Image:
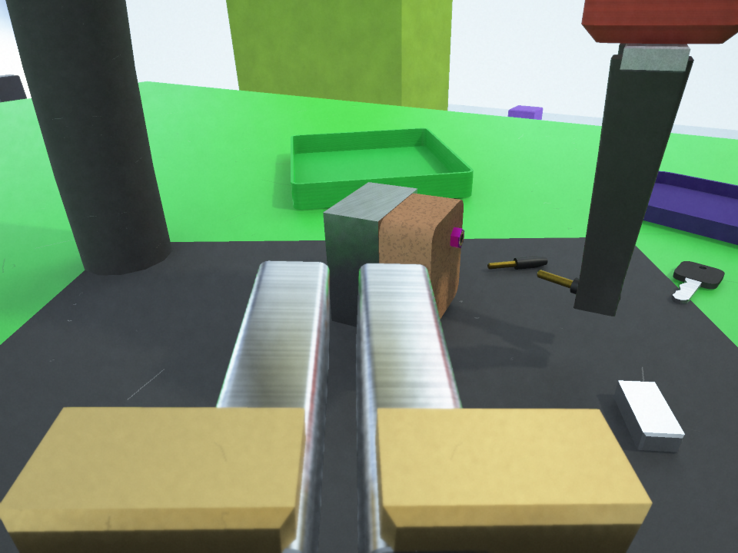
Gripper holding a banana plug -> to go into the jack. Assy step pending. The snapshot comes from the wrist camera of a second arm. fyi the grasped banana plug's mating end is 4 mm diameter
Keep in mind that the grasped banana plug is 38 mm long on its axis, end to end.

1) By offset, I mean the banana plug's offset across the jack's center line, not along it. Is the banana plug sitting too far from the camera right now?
Yes

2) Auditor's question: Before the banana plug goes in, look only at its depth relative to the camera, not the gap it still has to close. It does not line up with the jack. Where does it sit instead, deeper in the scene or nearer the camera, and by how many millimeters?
Deeper in the scene, 5 mm

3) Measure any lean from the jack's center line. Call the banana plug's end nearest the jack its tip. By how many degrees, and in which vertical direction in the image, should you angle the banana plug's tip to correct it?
8° down

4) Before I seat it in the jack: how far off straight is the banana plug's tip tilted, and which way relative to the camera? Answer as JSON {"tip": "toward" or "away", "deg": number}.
{"tip": "away", "deg": 16}

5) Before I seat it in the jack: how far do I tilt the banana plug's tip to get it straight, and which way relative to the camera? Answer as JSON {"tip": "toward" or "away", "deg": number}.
{"tip": "toward", "deg": 16}

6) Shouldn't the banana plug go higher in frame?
Yes

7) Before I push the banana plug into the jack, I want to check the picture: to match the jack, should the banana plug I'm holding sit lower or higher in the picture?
higher

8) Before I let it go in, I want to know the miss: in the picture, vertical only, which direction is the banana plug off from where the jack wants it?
Down
